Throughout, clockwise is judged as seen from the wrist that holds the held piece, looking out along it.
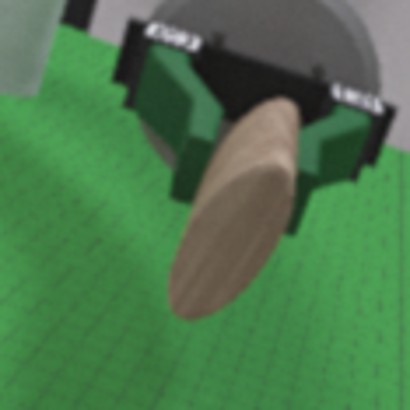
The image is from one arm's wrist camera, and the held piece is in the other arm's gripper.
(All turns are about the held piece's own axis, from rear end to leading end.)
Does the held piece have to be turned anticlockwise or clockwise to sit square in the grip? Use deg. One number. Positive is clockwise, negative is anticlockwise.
14
